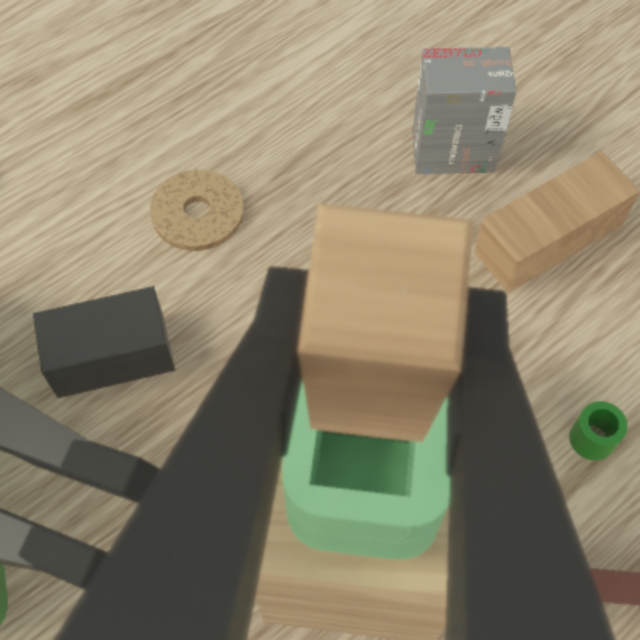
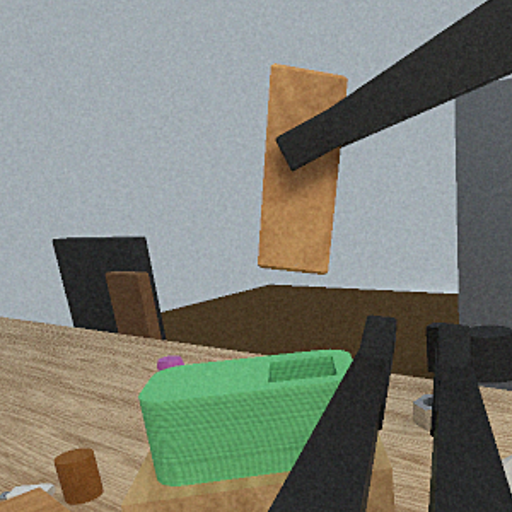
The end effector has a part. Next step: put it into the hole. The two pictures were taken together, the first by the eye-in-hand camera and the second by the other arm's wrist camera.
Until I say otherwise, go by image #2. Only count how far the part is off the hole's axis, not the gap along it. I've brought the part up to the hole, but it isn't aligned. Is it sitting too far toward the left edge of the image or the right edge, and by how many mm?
The right edge, 0.9 mm
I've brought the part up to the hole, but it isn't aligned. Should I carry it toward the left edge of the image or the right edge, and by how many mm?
The left edge, 0.9 mm
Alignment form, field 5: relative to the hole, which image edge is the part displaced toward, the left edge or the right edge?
Right edge
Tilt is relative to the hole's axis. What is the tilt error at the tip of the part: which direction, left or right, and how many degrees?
Left, 11.5°
